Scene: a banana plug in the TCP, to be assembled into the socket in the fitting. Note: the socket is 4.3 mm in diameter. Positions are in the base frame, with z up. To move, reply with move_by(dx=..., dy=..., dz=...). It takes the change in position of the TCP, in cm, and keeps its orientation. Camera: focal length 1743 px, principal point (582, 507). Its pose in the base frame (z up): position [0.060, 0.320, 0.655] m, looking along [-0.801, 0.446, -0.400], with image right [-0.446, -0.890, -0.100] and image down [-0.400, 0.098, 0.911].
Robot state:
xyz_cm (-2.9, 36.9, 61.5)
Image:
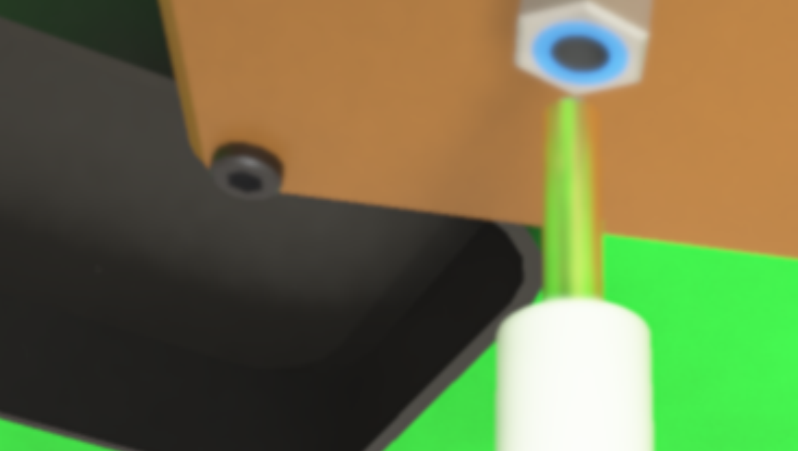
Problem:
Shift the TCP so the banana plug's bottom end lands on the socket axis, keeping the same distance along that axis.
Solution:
move_by(dx=0.0, dy=0.0, dz=0.0)
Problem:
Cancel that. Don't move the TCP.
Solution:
move_by(dx=0.0, dy=0.0, dz=0.0)
